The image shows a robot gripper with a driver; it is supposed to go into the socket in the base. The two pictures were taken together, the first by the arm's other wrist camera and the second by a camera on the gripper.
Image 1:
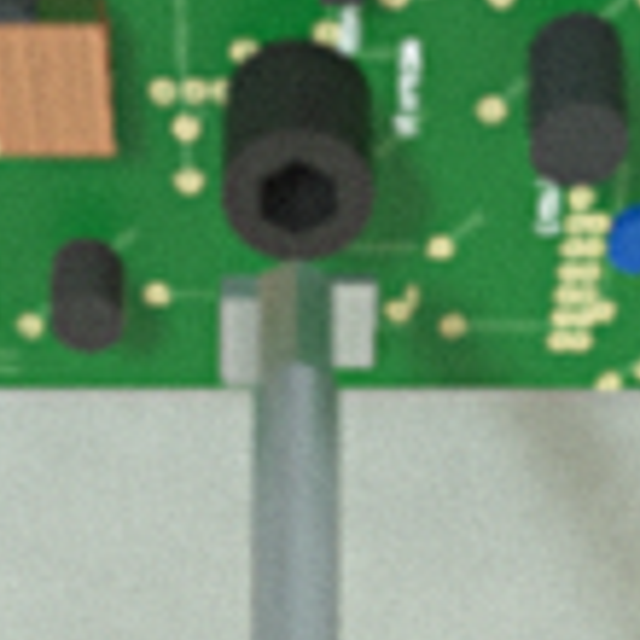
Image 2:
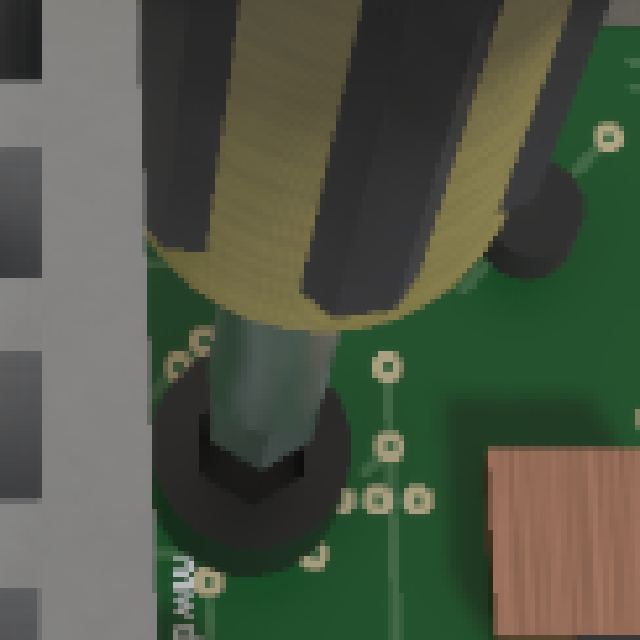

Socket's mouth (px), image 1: (297, 198)
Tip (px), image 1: (296, 291)
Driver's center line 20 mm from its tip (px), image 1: (295, 512)
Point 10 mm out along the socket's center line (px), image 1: (297, 304)
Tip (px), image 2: (259, 412)
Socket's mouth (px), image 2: (251, 445)
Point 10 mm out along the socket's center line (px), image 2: (259, 407)
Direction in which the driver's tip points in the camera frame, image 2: [0.00, 0.45, 0.89]
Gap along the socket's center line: 8.8 mm
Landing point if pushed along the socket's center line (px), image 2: (252, 445)
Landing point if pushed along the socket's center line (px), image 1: (296, 198)
